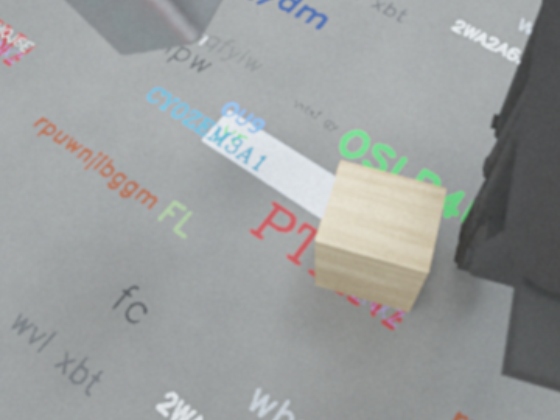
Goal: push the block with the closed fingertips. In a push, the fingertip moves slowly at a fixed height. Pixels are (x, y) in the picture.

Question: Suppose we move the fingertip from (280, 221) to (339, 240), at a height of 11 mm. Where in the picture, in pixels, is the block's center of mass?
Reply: (376, 239)

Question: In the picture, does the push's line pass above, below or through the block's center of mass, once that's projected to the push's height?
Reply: Through it

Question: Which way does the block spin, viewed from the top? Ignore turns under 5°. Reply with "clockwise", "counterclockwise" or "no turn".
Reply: no turn
